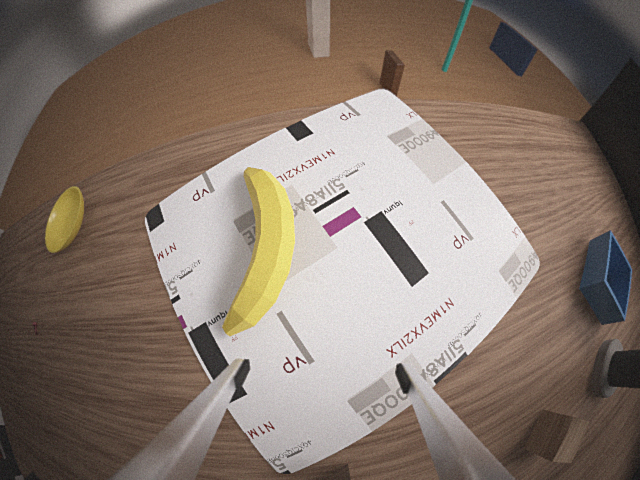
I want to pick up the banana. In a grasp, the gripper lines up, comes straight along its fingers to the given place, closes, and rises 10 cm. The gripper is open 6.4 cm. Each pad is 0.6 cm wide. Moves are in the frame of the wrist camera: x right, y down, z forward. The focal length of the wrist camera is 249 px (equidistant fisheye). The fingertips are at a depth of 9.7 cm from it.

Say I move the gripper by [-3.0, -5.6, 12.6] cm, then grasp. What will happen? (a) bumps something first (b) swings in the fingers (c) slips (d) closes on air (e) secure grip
e

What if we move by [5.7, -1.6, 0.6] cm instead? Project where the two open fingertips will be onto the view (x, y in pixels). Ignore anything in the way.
[380, 328] and [495, 318]

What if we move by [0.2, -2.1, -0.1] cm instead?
[250, 322] and [404, 325]

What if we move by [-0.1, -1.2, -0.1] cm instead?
[245, 339] and [396, 344]

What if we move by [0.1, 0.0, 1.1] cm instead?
[257, 353] and [390, 357]
